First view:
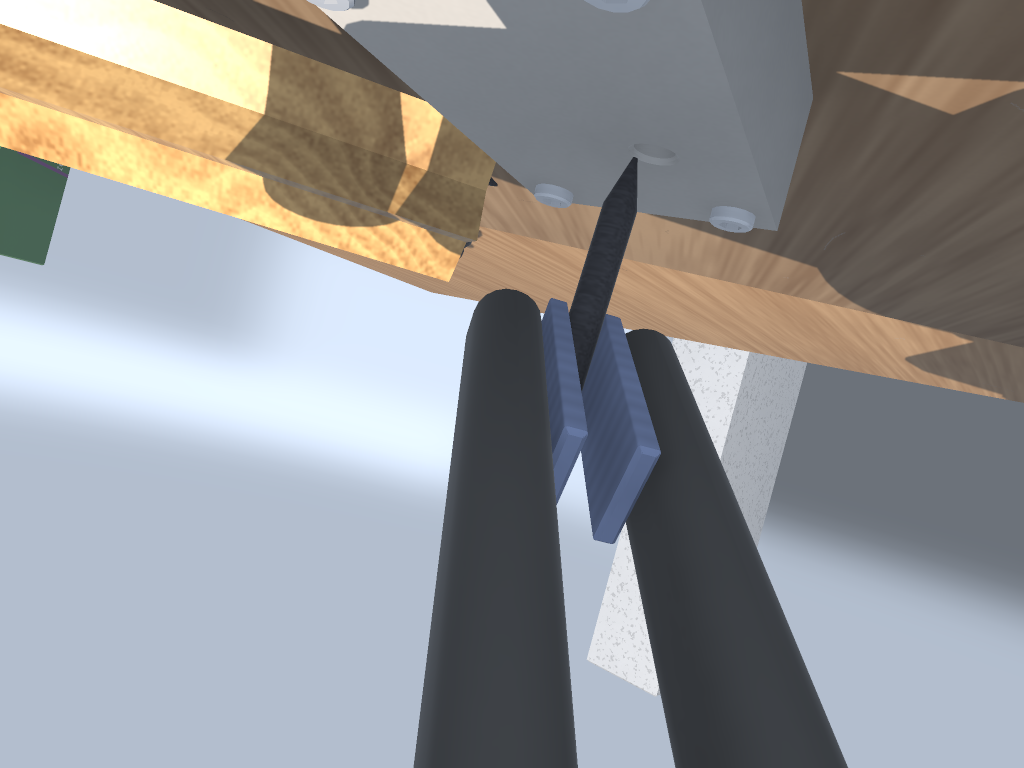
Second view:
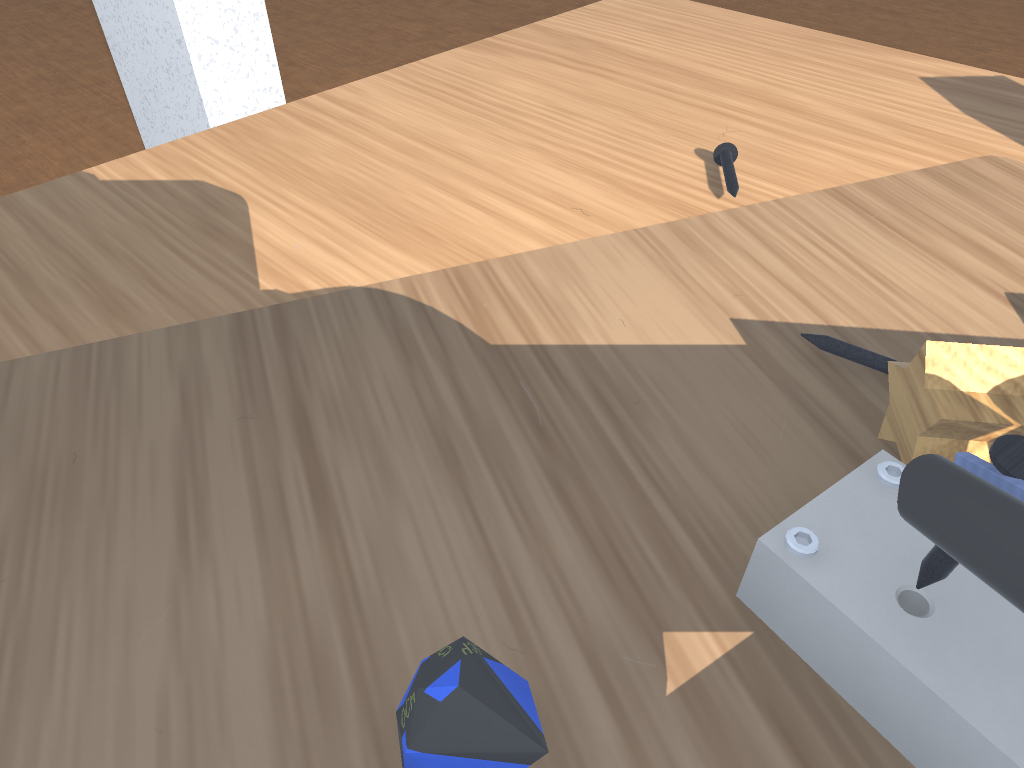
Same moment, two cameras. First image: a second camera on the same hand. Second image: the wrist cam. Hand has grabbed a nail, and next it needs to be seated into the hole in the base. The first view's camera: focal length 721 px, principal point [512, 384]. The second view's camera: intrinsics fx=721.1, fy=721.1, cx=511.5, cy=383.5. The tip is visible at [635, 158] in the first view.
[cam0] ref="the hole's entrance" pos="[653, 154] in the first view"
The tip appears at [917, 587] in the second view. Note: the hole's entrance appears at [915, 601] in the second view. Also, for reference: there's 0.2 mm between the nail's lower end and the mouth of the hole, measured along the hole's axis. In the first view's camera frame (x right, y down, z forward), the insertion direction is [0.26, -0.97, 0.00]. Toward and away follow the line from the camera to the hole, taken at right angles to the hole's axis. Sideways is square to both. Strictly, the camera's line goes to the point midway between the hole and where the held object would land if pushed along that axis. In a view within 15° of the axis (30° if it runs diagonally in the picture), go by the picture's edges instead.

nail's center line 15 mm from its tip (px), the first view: [600, 271]
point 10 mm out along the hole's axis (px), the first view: [631, 233]
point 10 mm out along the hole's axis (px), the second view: [937, 569]
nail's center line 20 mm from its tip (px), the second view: [973, 523]
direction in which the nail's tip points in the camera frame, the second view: [-0.05, 0.71, 0.71]
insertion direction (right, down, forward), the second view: [0.00, 0.74, 0.68]
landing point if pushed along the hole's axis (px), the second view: [917, 588]
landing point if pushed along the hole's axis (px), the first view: [635, 157]
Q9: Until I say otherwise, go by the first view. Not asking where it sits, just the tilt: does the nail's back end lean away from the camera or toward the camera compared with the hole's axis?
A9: toward
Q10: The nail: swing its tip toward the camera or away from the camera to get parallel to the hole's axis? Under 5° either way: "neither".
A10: neither
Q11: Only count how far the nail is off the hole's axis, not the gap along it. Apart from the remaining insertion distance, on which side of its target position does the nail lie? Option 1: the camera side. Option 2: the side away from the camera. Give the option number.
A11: 2
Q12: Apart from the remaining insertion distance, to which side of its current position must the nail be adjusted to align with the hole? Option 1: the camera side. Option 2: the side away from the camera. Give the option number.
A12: 1
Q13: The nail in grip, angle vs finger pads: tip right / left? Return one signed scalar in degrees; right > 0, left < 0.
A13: 3
